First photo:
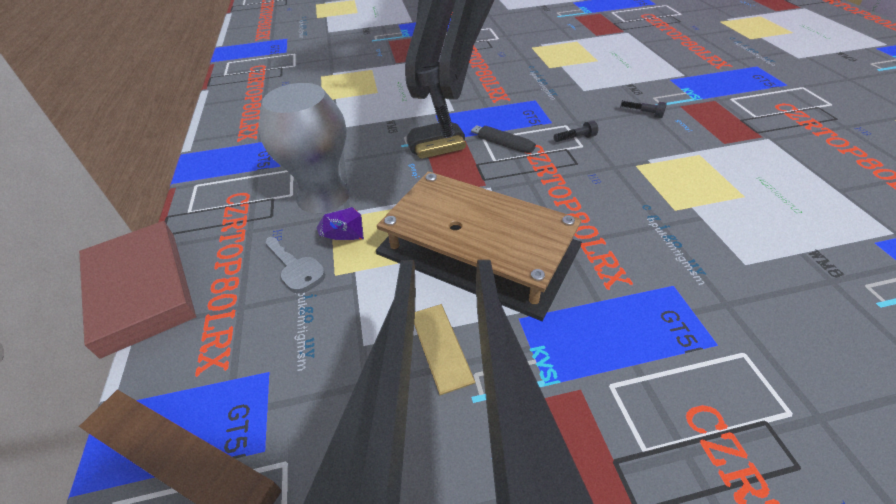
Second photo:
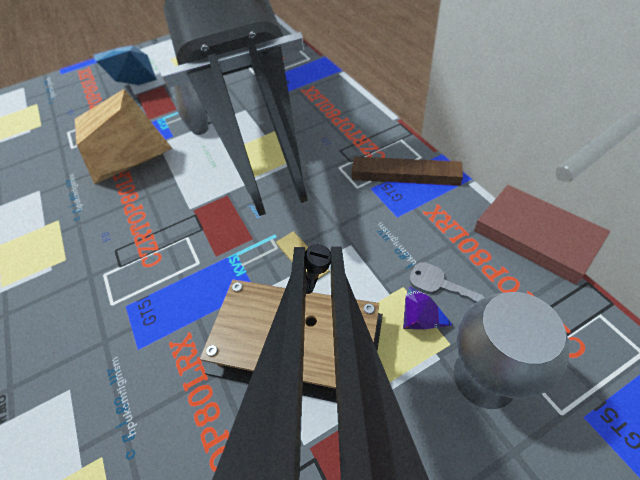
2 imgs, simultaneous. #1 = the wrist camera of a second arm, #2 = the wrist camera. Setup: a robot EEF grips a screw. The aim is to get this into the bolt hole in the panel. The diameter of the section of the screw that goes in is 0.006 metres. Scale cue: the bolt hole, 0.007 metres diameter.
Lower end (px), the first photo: (448, 135)
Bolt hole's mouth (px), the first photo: (455, 225)
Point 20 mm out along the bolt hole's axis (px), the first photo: (454, 195)
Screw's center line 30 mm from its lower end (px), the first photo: (429, 70)
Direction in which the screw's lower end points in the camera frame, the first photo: [0.27, 0.76, 0.59]
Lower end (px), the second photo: (307, 288)
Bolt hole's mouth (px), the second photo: (310, 320)
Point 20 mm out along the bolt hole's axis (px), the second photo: (307, 304)
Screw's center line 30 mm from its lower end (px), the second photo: (318, 256)
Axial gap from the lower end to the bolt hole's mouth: 49.0 mm
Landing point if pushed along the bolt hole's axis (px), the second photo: (316, 331)
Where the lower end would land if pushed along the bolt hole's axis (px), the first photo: (452, 215)
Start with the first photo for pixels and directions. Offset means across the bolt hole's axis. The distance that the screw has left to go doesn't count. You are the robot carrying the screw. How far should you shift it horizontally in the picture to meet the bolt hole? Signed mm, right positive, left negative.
+1.3 mm
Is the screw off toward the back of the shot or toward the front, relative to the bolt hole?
Toward the back
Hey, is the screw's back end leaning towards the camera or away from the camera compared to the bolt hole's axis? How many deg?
Away, 8 degrees
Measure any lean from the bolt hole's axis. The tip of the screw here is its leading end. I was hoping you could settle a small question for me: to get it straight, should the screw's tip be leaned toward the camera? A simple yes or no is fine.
No
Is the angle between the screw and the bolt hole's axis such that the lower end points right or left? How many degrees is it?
Right, 13 degrees
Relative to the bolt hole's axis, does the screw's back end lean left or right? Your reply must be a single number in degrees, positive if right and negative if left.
-13
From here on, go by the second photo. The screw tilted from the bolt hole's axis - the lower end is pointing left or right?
Left
